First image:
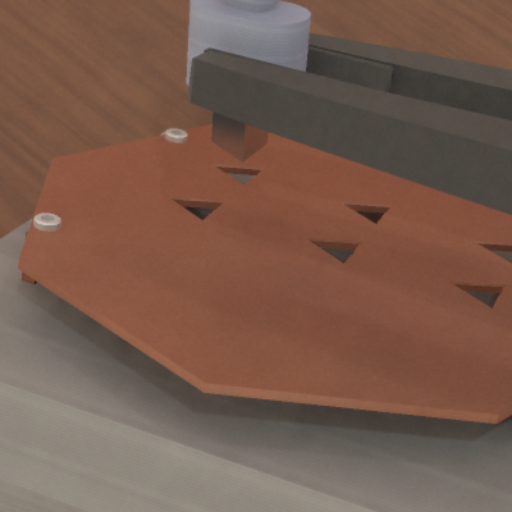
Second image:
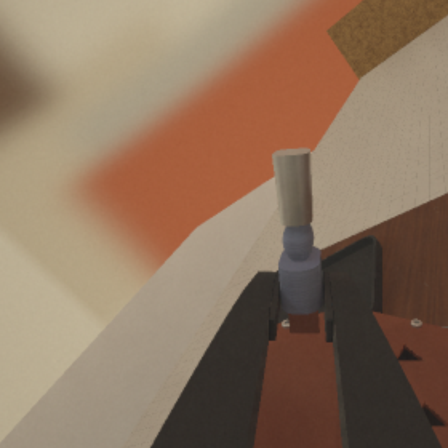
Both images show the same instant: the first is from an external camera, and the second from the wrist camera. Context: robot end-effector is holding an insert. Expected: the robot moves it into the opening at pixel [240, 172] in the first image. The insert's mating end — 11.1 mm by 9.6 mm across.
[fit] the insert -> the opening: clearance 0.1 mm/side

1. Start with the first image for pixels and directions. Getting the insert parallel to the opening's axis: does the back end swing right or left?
Right

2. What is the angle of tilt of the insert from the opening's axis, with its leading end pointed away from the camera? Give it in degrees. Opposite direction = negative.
2.1

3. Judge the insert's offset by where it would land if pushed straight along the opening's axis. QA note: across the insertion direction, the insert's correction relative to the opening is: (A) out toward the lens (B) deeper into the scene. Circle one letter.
B

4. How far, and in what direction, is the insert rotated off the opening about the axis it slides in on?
4.0 degrees clockwise

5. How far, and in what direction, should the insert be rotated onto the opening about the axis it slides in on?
4.0 degrees counterclockwise
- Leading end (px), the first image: [240, 149]
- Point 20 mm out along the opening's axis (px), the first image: [252, 92]
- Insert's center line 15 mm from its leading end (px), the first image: [245, 77]
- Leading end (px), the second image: [305, 328]
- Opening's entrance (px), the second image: [408, 354]
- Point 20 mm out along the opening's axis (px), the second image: [411, 315]
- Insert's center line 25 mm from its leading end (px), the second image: [300, 267]
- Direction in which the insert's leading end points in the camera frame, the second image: [0.07, 0.96, 0.27]
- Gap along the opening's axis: 2.38 cm
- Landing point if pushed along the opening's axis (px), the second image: [306, 379]
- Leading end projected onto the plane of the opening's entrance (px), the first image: [223, 257]

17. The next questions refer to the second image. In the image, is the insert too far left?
Yes
